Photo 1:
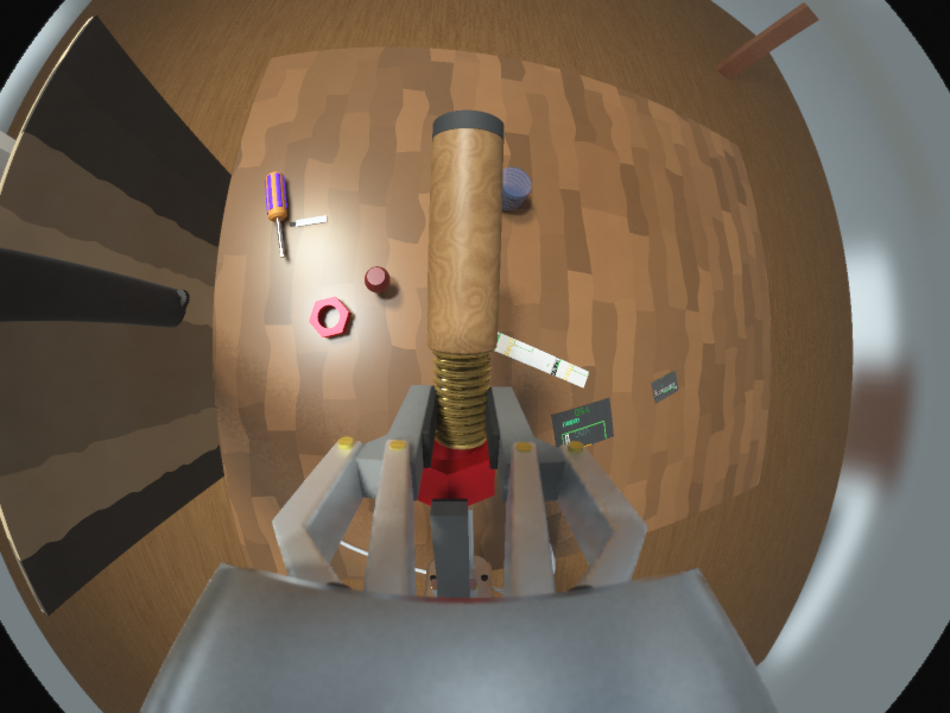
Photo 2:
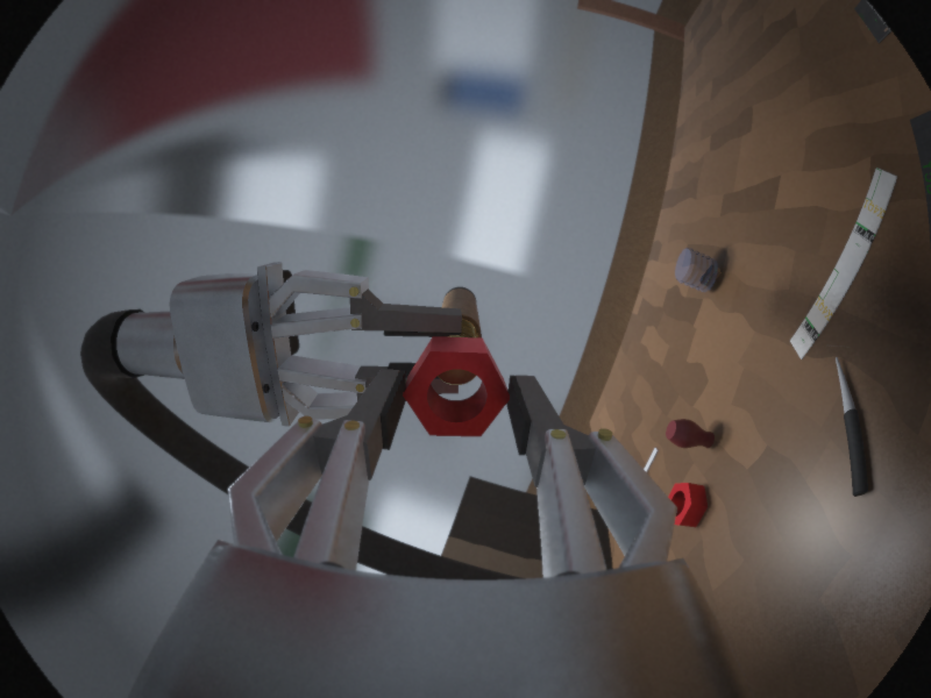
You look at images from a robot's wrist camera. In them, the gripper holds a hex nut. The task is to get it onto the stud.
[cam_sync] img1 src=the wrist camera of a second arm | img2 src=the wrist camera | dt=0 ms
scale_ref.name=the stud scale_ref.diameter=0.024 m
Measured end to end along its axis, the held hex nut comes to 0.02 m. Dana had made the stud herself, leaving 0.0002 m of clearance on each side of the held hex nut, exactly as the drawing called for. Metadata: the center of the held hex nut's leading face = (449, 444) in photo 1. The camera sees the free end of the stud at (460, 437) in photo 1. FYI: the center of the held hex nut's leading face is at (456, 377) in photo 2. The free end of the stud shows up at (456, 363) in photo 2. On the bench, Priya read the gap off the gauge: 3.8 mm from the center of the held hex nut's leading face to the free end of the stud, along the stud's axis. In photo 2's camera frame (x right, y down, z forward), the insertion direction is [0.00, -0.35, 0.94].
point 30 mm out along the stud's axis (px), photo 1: (459, 492)
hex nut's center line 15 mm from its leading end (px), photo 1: (450, 472)
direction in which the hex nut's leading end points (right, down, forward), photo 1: [-0.01, -0.96, -0.29]
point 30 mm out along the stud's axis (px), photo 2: (454, 394)
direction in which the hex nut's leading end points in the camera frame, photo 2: [-0.04, -0.32, 0.95]
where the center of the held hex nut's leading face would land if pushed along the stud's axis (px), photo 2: (456, 373)
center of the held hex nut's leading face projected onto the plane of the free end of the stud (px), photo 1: (449, 436)

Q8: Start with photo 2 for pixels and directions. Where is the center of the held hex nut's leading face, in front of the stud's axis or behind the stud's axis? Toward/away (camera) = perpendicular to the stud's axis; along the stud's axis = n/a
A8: behind

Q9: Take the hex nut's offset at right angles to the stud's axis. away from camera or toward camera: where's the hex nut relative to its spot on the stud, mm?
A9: away from camera, 5.0 mm

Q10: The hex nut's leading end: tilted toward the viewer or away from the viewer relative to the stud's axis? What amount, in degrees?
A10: 2.2° away

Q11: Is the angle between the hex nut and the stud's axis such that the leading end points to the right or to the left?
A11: left

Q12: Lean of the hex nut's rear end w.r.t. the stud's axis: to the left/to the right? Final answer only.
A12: right
